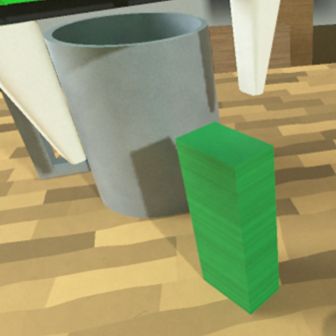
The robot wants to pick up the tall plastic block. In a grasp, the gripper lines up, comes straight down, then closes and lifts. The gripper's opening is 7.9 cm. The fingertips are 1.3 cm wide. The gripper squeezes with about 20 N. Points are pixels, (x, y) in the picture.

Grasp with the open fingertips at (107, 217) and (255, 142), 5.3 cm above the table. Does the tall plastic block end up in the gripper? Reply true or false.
false
